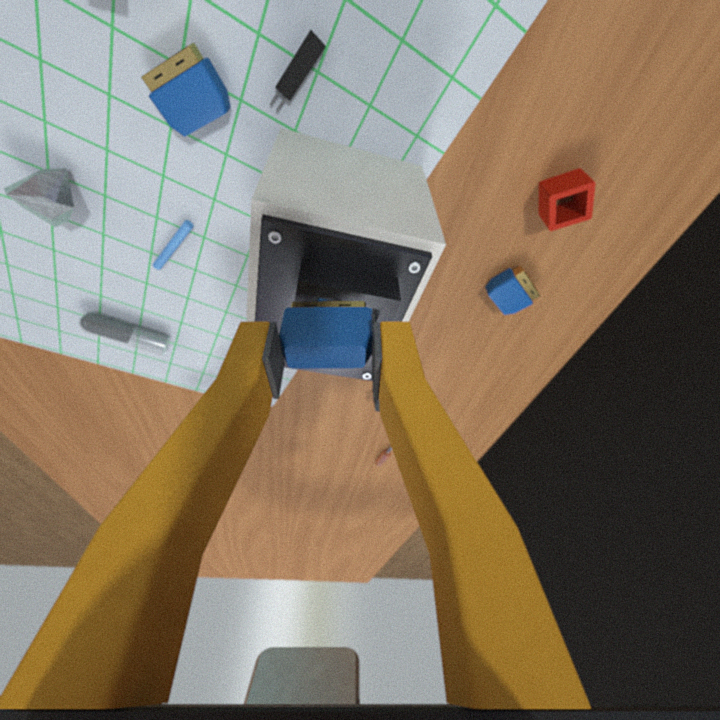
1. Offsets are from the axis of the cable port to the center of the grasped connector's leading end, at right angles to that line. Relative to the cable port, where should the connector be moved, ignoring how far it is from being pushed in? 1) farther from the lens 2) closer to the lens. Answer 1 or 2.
1
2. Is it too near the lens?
Yes
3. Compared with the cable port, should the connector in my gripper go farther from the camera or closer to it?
It should go farther from the camera.
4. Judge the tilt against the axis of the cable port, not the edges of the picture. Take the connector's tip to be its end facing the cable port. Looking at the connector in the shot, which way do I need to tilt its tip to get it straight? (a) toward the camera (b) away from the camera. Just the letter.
a
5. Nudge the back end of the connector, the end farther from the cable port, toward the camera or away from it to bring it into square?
Away from it
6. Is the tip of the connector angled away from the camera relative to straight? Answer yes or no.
yes
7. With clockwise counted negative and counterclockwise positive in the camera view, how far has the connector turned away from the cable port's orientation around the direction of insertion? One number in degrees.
+14°
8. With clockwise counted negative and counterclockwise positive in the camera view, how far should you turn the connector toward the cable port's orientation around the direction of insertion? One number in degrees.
-14°
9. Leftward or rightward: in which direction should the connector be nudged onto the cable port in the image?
Rightward
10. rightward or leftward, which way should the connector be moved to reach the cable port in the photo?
rightward
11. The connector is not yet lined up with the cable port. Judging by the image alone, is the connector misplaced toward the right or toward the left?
Toward the left
